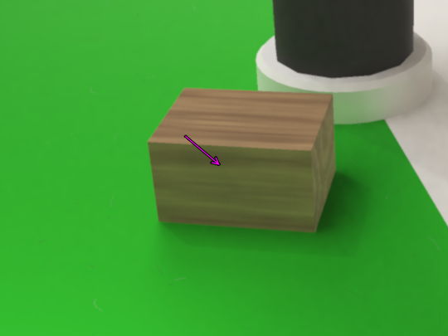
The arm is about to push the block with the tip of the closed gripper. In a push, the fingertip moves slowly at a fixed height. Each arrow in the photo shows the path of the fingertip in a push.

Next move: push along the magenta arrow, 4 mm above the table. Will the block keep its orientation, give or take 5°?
No.
